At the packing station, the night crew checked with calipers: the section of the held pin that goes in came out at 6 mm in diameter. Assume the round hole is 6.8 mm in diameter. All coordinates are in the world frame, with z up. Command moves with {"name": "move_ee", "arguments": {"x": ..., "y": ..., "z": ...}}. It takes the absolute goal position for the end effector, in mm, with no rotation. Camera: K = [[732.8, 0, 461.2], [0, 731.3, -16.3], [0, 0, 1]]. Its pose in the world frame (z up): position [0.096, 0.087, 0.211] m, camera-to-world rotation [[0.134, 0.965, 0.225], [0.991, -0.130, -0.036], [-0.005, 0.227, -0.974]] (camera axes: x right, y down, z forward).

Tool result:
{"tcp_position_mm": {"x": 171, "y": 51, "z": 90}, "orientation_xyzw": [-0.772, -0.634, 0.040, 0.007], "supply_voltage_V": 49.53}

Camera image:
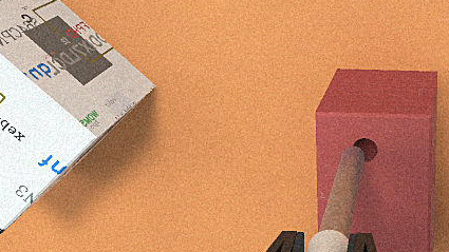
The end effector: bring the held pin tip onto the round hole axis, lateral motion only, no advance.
{"name": "move_ee", "arguments": {"x": 171, "y": 53, "z": 90}}

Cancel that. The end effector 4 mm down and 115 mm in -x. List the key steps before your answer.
Now at {"x": 171, "y": 51, "z": 90}
Move by {"x": -115, "y": 0, "z": -4}
x: 171 - 115 = 56
y: 51 + 0 = 51
z: 90 - 4 = 86
Answer: {"name": "move_ee", "arguments": {"x": 56, "y": 51, "z": 86}}
